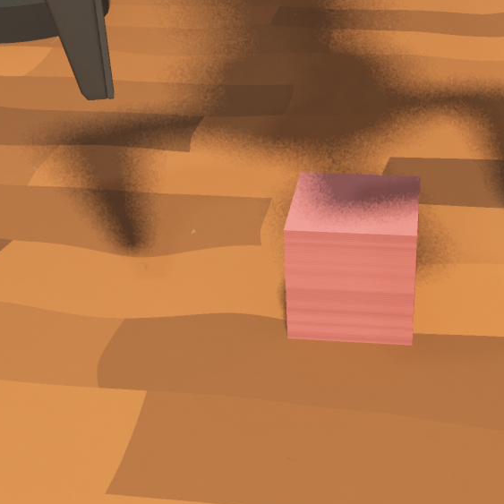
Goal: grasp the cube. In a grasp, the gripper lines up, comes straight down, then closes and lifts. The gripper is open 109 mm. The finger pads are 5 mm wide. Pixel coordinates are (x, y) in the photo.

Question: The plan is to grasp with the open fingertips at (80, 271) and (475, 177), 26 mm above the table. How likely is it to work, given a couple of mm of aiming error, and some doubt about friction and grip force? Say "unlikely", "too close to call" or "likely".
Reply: too close to call
